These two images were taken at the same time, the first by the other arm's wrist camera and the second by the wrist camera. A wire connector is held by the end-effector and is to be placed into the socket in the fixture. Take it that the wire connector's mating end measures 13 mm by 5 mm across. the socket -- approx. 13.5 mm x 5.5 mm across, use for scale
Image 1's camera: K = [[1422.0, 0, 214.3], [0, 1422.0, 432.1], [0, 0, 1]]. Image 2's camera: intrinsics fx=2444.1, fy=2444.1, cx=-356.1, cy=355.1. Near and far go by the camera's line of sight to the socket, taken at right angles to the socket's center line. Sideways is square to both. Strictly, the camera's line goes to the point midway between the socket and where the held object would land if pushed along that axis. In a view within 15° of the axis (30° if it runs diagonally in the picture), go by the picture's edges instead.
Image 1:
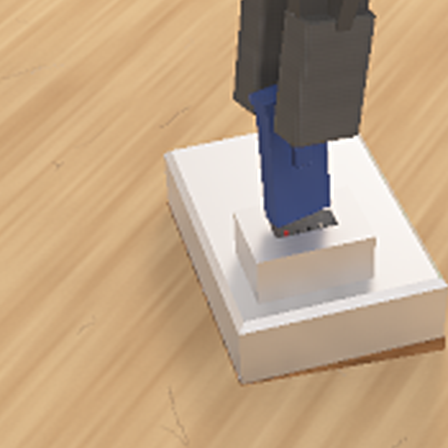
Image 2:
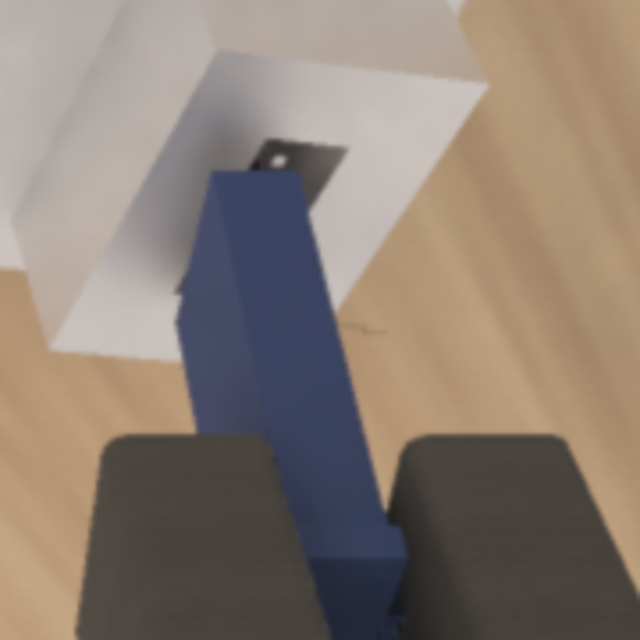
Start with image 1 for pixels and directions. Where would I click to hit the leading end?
x=298, y=212
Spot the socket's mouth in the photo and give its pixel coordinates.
x=303, y=223
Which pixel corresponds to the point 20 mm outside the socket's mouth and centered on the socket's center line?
x=302, y=144
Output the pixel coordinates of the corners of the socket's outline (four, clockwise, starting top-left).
x=268, y=222, x=330, y=208, x=339, y=224, x=276, y=238
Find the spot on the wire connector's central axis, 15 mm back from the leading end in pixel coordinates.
x=293, y=149
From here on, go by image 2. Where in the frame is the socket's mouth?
x=258, y=223
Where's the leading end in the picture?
x=233, y=245
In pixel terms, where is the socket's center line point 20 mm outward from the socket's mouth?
x=360, y=485
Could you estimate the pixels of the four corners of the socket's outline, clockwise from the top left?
x=266, y=137, x=350, y=147, x=251, y=302, x=172, y=295
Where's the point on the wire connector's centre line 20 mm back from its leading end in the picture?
x=292, y=510
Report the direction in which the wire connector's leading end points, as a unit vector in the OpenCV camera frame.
[0.00, -0.75, 0.66]
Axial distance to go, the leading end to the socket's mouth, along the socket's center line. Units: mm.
1.5 mm
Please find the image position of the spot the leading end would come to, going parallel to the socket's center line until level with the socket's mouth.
x=226, y=227
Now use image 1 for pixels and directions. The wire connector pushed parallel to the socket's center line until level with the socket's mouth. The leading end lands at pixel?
x=298, y=218
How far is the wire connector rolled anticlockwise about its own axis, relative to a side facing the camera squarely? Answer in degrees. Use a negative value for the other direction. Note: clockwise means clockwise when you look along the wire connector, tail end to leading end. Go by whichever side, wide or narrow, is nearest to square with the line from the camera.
29.6
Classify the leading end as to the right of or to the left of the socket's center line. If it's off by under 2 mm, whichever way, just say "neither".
neither
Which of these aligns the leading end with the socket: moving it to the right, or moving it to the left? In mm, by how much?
right, 1.1 mm
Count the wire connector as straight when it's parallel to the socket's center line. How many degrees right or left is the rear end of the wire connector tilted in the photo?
2.9° left.
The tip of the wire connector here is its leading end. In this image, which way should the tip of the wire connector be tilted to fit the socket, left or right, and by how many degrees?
Left, 2.9 degrees
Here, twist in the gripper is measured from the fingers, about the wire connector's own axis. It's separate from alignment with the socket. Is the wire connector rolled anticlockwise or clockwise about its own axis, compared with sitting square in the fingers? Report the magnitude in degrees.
0.0 degrees
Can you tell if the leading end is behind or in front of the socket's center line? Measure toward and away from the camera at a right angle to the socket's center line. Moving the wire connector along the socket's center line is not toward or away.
behind
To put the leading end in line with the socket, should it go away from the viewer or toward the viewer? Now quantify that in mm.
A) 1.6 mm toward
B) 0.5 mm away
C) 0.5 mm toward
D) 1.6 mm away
A
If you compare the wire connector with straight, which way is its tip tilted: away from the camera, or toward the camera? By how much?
Toward the camera, 5.9 degrees
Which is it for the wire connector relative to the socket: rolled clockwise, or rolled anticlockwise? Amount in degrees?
anticlockwise, 14.6 degrees
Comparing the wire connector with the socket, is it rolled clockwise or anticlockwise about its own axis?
anticlockwise
